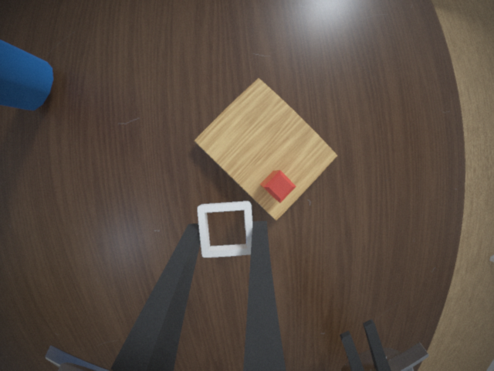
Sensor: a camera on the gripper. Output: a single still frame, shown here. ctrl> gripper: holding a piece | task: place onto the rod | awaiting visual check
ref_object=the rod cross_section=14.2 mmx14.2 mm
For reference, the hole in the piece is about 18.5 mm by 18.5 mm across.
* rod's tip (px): (280, 186)
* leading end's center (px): (226, 227)
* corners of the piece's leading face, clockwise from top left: (199, 204), (249, 201), (253, 249), (204, 252)
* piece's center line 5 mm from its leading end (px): (226, 229)
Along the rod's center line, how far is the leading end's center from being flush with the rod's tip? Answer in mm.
Hard to tell from nearly end-on: about 20 to 34 mm. A side view would help.
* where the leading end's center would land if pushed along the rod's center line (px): (229, 218)
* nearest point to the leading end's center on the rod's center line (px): (288, 189)
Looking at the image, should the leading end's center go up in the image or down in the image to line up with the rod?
up
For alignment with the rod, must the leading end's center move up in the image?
yes
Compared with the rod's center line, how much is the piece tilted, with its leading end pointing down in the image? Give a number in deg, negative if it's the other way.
2.2
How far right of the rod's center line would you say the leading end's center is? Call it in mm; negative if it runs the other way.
-30.5
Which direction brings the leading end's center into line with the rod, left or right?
right
